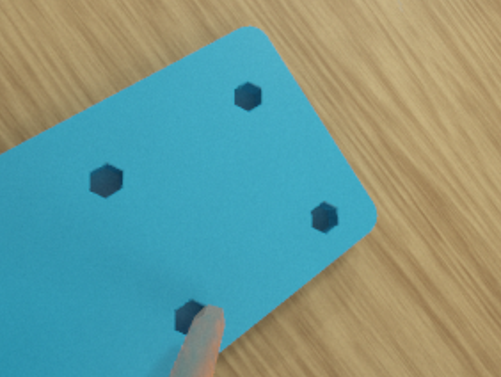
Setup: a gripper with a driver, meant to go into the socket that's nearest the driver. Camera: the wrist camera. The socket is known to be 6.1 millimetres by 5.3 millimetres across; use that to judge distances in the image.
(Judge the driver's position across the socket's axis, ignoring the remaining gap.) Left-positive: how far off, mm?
-2.1 mm

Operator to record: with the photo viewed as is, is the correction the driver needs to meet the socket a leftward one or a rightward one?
Leftward

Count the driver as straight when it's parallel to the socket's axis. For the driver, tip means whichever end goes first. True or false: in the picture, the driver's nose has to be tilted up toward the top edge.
False

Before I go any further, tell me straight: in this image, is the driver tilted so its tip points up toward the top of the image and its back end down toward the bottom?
Yes

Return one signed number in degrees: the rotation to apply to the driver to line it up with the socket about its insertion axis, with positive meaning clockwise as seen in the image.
8

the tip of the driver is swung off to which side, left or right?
right
